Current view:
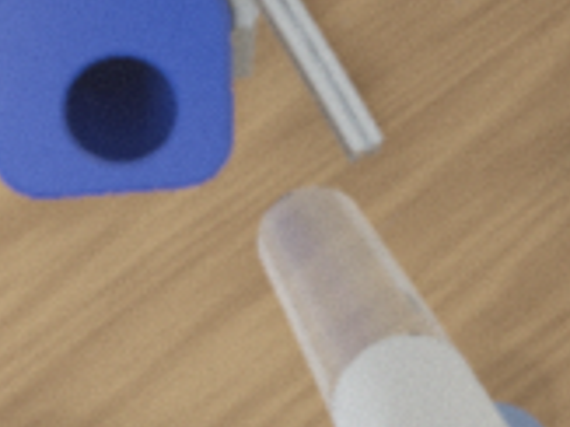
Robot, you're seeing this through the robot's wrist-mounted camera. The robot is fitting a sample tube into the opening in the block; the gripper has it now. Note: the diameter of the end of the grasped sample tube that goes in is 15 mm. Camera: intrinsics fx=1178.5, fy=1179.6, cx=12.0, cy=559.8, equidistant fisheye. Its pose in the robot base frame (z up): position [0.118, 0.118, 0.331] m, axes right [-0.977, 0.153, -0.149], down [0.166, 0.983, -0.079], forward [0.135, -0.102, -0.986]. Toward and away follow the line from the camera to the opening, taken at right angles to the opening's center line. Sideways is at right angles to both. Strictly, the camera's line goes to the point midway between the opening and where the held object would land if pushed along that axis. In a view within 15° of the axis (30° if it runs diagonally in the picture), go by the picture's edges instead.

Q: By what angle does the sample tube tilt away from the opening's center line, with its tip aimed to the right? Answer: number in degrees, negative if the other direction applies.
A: 0

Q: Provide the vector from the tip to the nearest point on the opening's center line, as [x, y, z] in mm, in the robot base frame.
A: [21.9, -14.0, 12.6]

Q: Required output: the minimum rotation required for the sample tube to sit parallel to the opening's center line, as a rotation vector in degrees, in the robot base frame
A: [0, 0, 0]

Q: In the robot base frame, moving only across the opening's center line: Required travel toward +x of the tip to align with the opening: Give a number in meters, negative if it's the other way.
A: 0.022

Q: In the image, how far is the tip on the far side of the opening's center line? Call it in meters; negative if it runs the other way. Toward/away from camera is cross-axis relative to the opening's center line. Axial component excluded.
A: 0.024

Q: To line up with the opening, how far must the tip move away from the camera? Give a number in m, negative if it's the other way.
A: -0.024

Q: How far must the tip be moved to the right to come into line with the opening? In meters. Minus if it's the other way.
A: -0.016

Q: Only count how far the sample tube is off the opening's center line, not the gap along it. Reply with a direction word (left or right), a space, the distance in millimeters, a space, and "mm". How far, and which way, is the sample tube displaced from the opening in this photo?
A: right 16 mm

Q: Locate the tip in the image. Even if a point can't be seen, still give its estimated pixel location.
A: (310, 235)

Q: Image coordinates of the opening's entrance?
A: (121, 111)

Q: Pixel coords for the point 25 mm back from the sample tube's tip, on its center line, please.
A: (355, 314)

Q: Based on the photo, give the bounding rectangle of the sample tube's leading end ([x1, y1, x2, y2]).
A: [262, 189, 358, 281]

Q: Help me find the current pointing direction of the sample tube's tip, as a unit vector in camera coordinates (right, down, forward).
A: [0.01, -0.60, 0.80]

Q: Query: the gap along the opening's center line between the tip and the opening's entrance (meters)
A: 0.010

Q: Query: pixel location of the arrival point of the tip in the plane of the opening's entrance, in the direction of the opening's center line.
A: (296, 211)
